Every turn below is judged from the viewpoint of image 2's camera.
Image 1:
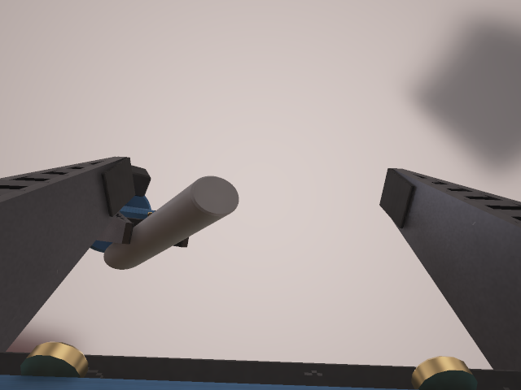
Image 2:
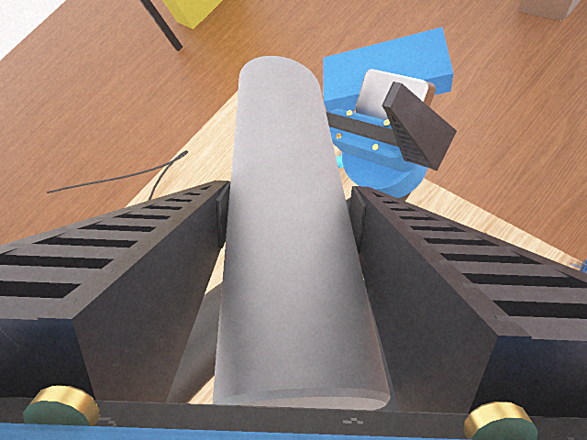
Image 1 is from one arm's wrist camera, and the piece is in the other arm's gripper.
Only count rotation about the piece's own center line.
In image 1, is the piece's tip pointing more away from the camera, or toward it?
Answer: Toward

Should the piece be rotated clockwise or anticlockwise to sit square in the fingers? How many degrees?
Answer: Anticlockwise, 19 deg

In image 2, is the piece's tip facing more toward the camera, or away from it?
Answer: Away

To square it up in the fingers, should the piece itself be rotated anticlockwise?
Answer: Yes
